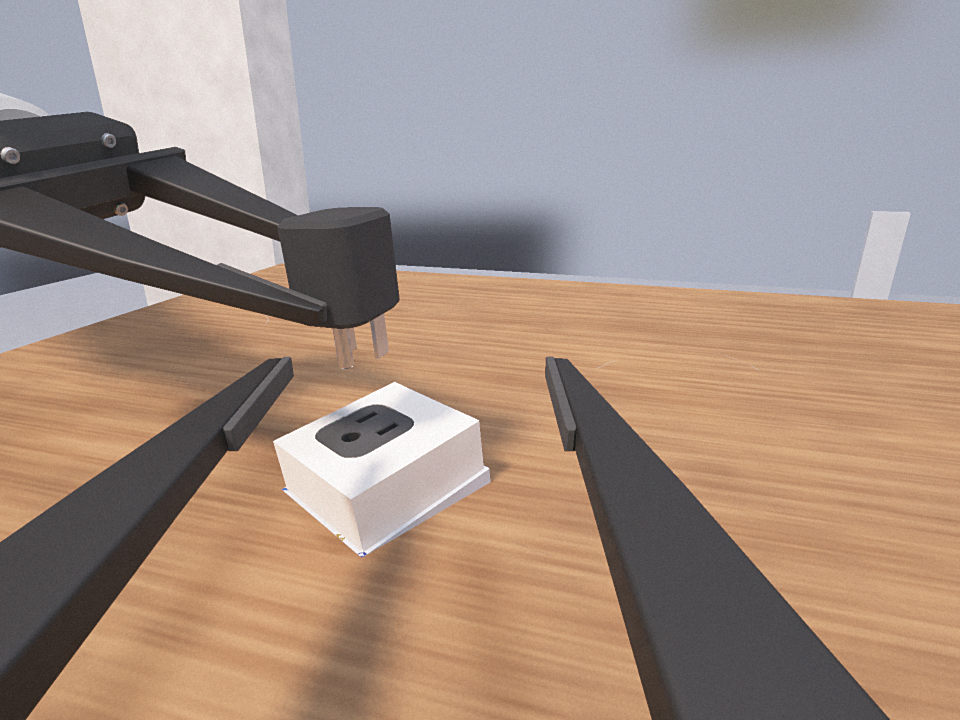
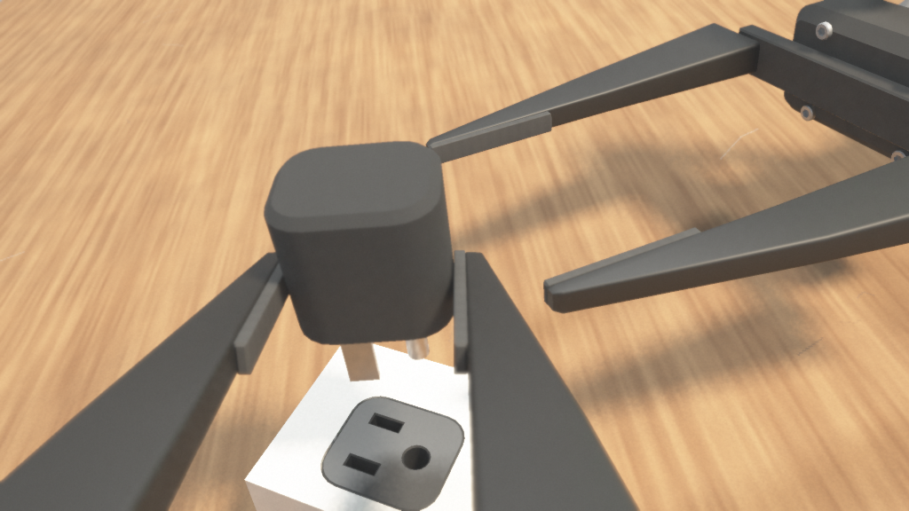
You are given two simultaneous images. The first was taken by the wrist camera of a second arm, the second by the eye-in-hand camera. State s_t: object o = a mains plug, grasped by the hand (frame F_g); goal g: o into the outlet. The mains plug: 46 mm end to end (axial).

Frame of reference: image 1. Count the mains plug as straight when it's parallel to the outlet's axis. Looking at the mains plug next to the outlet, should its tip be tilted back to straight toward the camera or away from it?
Its tip should be tilted back away from the camera.

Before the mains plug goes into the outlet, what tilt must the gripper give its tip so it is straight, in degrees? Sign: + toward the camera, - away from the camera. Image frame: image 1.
-2.6°

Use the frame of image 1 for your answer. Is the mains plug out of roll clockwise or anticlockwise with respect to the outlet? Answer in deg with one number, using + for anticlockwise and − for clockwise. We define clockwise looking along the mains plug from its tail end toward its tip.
+22.4

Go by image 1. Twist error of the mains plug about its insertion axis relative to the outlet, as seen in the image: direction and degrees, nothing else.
counterclockwise 22.4°

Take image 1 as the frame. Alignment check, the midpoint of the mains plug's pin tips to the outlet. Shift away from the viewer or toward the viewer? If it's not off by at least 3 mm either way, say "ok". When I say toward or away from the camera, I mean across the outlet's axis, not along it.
Away

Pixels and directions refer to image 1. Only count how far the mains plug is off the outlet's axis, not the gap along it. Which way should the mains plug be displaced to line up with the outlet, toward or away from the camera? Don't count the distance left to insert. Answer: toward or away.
away

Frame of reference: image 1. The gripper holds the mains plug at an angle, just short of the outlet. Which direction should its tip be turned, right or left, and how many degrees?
Right, 2.2 degrees
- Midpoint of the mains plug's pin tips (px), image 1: (357, 359)
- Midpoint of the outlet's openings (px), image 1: (364, 429)
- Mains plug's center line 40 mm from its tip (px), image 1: (337, 235)
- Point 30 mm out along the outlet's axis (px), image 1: (349, 352)
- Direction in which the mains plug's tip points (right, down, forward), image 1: [0.06, 0.92, 0.38]
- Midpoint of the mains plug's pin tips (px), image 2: (392, 355)
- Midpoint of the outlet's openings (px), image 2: (393, 449)
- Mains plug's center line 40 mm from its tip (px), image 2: (359, 206)
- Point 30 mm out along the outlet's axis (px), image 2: (381, 365)
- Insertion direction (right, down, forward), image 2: [0.03, 0.77, 0.64]
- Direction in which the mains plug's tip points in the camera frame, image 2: [0.09, 0.76, 0.64]
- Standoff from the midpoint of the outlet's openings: 0.0285 m
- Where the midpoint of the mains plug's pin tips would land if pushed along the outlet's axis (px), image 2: (402, 435)
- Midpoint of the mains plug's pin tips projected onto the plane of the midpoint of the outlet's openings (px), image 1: (371, 433)

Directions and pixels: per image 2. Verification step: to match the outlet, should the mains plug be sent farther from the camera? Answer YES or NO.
NO

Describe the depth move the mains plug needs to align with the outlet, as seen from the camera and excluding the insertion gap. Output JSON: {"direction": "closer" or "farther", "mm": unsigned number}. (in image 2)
{"direction": "closer", "mm": 3.7}
